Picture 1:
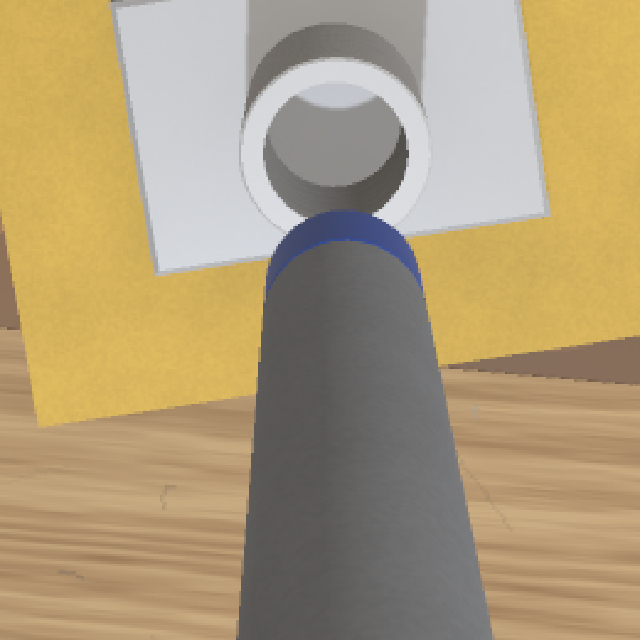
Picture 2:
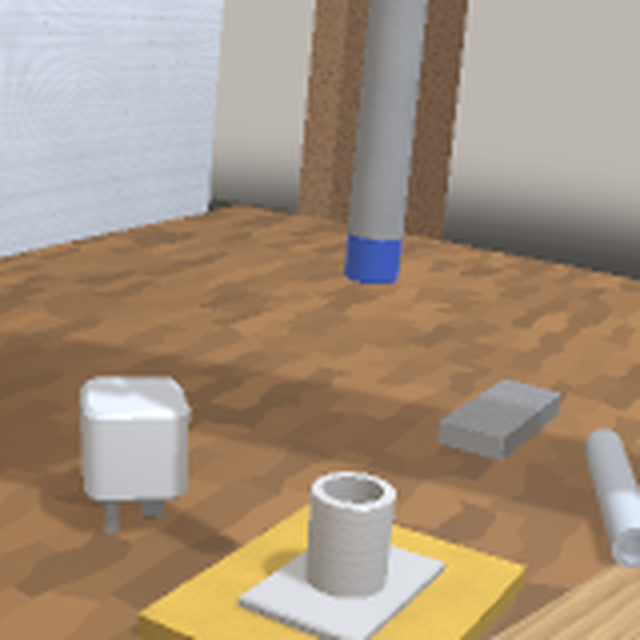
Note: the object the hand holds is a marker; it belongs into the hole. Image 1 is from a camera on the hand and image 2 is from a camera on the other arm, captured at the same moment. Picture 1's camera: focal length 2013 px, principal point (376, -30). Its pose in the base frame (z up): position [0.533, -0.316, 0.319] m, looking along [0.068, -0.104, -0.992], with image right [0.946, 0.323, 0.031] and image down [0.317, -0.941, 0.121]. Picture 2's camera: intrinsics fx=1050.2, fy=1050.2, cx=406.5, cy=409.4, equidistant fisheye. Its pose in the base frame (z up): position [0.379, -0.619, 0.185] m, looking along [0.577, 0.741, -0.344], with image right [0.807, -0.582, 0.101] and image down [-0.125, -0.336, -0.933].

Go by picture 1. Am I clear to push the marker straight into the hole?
Yes. It's lined up and straight, so guide it straight in.

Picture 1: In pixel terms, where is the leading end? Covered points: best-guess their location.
(343, 283)

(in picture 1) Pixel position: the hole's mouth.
(335, 153)

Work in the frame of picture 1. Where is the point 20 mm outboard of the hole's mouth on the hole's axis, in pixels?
(337, 186)

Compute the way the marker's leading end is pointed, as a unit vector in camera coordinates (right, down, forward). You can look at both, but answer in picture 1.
[-0.03, -0.12, 0.99]

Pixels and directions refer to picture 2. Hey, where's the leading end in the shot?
(370, 279)

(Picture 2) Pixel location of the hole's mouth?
(353, 489)

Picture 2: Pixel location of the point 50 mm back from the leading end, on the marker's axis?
(387, 111)

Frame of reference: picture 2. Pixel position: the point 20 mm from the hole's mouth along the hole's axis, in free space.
(359, 431)

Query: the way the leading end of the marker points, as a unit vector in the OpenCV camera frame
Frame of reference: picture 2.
[-0.10, 0.93, 0.34]

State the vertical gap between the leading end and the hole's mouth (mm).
69 mm

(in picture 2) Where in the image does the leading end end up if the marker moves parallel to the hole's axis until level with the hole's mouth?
(351, 488)

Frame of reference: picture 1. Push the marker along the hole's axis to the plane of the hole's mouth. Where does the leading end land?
(335, 147)

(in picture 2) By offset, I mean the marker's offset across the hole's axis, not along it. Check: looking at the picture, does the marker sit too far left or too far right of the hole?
Too far left
